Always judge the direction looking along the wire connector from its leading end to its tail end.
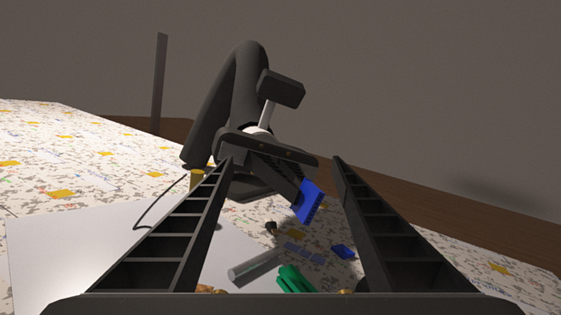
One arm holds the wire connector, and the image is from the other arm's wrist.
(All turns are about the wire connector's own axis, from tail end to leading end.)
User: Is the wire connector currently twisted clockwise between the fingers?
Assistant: Yes
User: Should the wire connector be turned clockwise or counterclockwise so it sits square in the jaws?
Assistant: Counterclockwise
